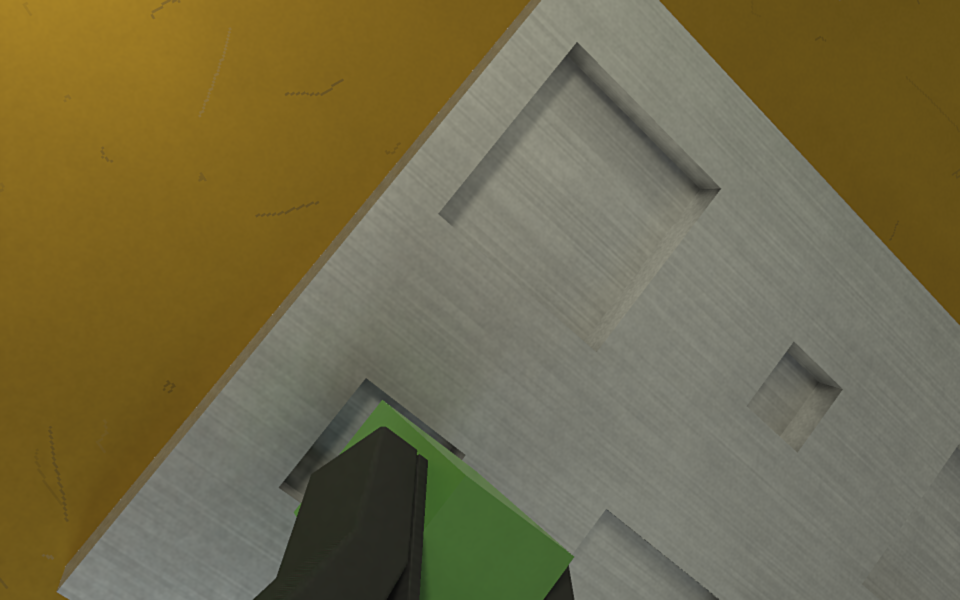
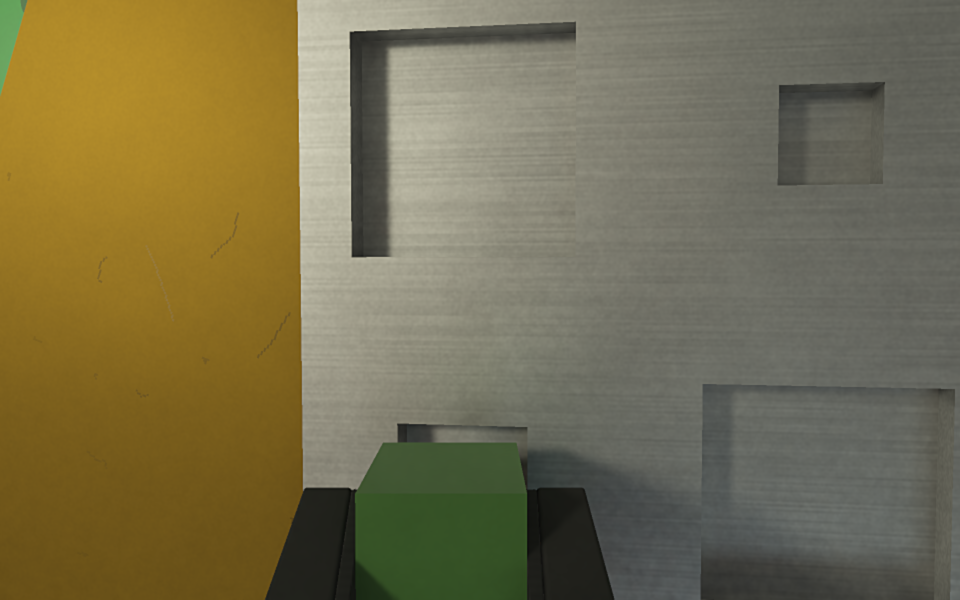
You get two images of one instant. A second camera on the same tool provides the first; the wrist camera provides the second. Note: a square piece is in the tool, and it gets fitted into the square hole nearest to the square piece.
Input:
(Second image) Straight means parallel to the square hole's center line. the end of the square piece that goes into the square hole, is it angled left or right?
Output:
left
